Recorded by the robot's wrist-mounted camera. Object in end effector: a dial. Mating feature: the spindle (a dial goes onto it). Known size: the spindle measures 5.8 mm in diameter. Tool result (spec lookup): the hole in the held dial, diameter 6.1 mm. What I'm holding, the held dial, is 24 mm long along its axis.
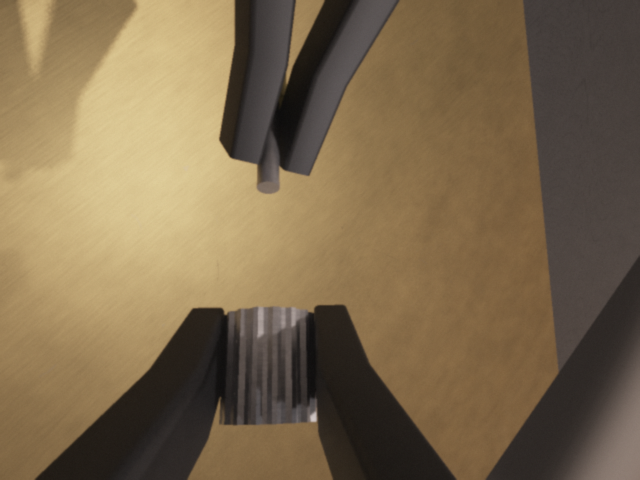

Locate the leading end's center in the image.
(269, 315)

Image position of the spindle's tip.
(268, 187)

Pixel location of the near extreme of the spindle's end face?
(268, 181)

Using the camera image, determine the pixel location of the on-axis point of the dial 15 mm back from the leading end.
(269, 381)

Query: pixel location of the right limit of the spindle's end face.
(279, 188)

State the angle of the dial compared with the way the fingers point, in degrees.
52

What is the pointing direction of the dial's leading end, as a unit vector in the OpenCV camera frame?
[-0.03, -0.94, 0.35]

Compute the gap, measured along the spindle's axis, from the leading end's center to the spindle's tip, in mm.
30.0

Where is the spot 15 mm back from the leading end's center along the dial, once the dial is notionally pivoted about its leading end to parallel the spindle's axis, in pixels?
(269, 380)

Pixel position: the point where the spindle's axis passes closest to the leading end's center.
(266, 303)

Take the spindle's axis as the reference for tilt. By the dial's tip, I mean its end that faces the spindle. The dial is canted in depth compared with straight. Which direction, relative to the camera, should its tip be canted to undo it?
Away from the camera

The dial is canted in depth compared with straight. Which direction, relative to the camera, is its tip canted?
Toward the camera

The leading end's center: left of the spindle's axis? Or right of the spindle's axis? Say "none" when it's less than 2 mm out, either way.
none

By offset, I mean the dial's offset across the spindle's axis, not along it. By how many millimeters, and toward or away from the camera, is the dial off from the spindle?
9.7 mm away from the camera.

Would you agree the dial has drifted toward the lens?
No
